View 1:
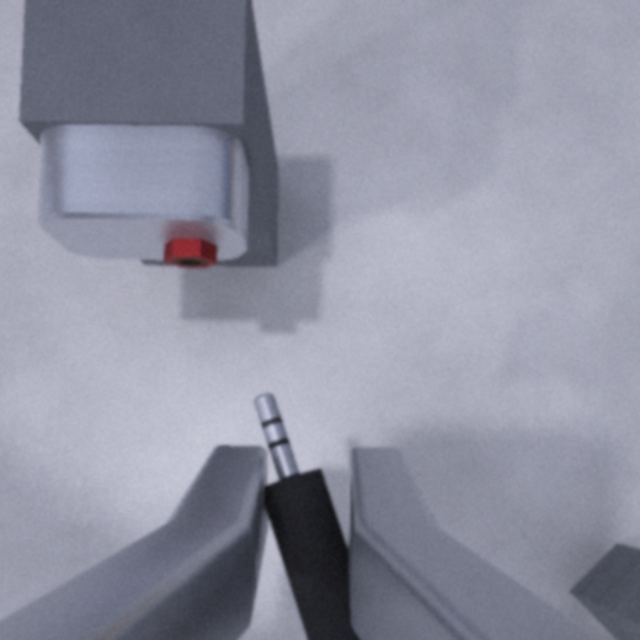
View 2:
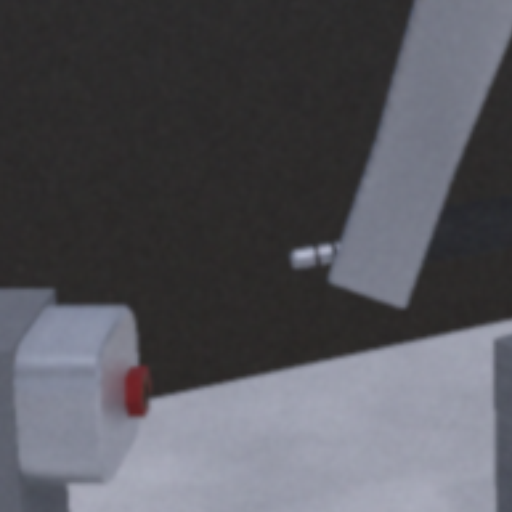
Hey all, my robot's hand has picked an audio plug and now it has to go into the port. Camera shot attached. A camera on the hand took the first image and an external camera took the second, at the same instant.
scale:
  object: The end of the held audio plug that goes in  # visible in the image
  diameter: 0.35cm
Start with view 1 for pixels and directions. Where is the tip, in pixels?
(263, 395)
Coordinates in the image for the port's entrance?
(190, 262)
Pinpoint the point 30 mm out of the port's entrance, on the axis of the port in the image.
(185, 421)
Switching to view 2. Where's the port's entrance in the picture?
(145, 392)
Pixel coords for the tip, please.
(292, 259)
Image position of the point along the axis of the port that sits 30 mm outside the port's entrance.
(299, 394)
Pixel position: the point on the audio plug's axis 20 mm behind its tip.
(392, 242)
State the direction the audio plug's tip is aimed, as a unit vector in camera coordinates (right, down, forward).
[-0.98, 0.18, -0.07]
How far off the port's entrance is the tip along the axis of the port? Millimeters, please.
27 mm
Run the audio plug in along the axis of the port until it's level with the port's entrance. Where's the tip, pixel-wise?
(155, 259)
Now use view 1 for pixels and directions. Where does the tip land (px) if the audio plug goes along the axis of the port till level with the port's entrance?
(266, 228)
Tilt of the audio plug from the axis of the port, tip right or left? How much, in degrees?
19° left
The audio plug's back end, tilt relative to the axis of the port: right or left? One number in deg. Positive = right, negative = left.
19
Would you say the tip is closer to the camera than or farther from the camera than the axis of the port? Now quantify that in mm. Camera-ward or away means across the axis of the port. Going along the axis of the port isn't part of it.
24 mm closer
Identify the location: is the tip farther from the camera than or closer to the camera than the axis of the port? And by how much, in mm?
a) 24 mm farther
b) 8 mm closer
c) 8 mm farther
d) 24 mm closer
d
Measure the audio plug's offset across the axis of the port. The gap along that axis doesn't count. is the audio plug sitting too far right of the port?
yes
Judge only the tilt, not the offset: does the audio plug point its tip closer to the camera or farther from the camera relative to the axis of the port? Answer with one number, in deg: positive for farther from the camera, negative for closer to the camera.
7
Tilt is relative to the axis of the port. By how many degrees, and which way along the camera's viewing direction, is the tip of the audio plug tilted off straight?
7° away from the camera
